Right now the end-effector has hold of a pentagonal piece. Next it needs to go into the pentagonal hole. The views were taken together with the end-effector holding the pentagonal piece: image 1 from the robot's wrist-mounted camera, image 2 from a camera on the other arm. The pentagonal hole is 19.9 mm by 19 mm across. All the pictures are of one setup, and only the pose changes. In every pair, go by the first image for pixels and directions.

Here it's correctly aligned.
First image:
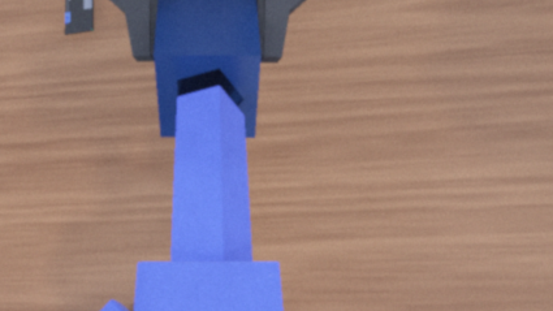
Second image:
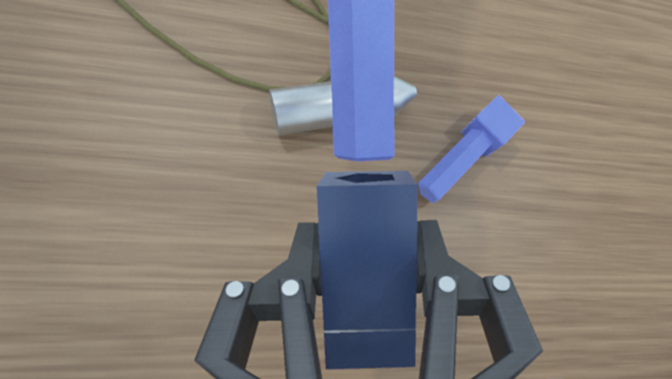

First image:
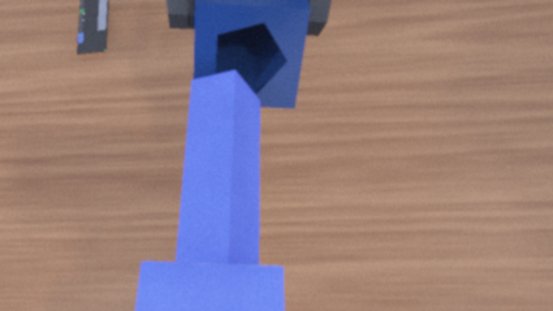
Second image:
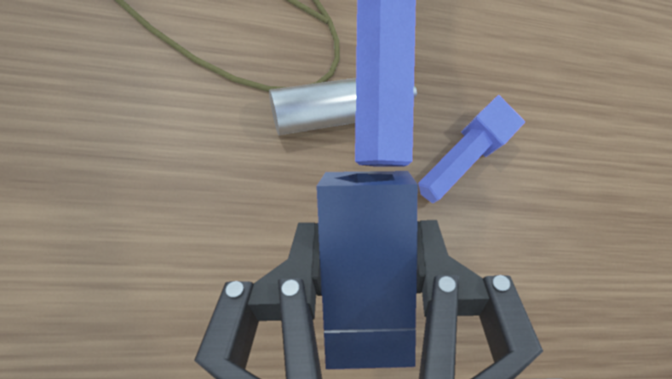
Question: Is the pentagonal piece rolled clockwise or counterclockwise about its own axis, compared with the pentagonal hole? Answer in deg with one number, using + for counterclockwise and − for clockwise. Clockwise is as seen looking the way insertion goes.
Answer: 2.3
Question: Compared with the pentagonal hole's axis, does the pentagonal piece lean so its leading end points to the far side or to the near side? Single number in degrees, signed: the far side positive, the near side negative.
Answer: -10.5
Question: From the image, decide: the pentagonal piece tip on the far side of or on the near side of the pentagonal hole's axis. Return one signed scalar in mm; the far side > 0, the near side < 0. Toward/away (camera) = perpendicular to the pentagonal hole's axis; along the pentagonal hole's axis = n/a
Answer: 8.9
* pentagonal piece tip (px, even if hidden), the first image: (222, 96)
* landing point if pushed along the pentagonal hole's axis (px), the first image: (222, 91)

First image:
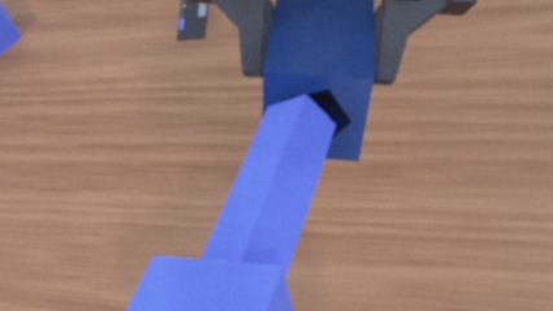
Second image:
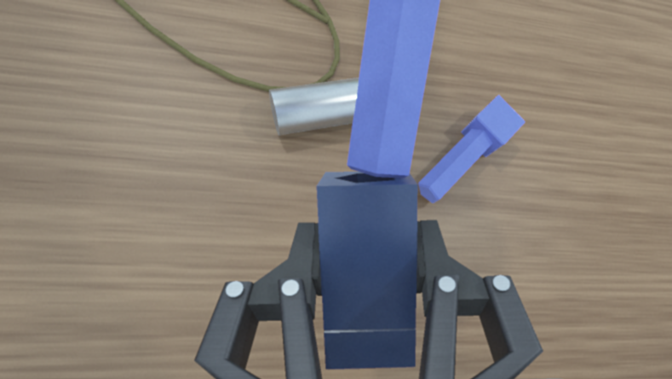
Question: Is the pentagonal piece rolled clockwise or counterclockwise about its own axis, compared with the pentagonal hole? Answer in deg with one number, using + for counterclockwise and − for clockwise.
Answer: 12.3
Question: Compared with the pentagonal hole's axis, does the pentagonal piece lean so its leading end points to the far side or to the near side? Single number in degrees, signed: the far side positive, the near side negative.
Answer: 0.5
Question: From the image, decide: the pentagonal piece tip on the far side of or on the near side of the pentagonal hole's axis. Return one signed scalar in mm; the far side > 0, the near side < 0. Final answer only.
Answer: 0.1
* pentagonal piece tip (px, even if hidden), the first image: (300, 122)
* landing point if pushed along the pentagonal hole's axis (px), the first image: (301, 118)

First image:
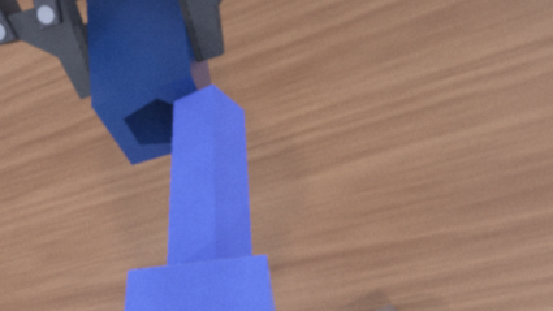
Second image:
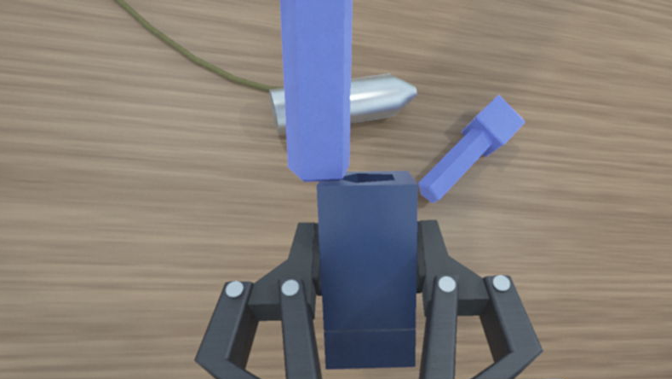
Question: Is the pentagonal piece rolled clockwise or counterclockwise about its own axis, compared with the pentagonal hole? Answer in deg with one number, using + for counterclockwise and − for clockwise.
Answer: -7.5
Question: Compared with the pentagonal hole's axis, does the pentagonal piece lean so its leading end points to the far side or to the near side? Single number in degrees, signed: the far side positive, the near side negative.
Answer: 10.6
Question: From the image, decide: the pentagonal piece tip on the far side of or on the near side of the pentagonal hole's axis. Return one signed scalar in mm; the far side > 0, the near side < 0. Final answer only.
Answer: -4.3
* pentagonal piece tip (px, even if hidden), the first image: (207, 112)
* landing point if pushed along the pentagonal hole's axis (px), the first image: (207, 108)

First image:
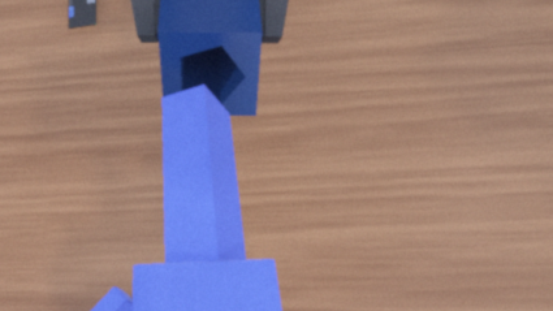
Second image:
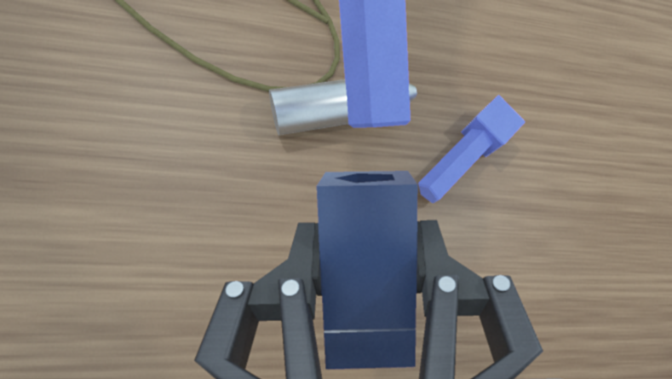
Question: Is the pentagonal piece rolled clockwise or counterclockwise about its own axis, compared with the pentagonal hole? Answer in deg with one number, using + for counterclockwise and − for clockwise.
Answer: 0.0
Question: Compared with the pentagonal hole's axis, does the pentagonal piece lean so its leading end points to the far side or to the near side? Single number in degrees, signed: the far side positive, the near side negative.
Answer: -0.7
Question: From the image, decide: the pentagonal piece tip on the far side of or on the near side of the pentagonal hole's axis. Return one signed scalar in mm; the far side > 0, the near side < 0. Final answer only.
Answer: 0.6
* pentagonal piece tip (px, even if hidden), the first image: (192, 112)
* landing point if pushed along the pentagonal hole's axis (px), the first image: (193, 78)
